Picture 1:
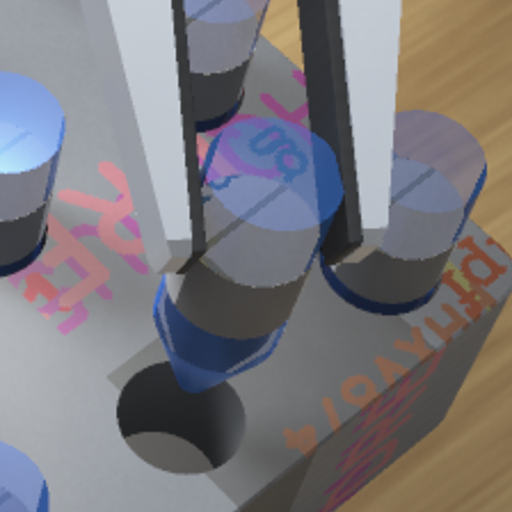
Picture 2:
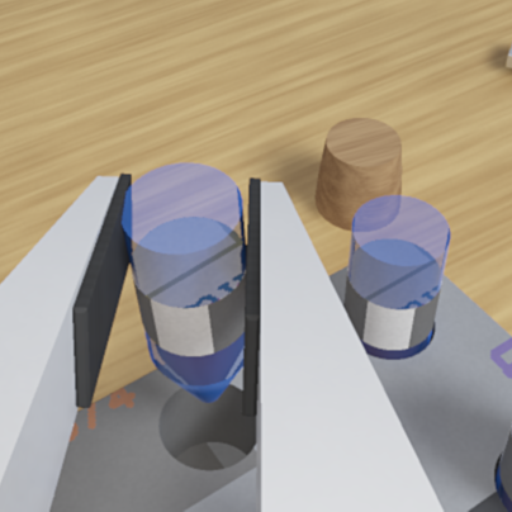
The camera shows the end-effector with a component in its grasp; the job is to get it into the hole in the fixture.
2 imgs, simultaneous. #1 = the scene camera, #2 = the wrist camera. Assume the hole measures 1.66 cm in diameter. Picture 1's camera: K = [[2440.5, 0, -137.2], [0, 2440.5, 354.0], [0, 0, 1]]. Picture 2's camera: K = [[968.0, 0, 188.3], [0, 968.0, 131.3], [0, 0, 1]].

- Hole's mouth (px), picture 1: (181, 417)
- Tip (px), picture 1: (192, 379)
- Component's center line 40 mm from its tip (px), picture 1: (269, 187)
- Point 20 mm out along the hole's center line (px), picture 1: (208, 336)
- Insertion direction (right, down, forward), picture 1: [-0.05, 0.51, 0.86]
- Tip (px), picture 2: (208, 391)
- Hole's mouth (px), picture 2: (209, 423)
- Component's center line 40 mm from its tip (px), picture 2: (183, 220)
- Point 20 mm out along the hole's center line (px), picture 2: (205, 348)
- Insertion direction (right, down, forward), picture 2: [0.04, 0.75, 0.66]
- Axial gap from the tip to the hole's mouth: 9 mm
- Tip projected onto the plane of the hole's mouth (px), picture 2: (210, 424)
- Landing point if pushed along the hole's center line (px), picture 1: (180, 415)

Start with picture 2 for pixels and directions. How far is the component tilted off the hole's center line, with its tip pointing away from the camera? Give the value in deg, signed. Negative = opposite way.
2

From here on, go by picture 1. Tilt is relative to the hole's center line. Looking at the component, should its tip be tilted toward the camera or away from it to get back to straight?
away

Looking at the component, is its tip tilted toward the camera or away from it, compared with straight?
toward

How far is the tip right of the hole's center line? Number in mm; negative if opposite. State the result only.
0
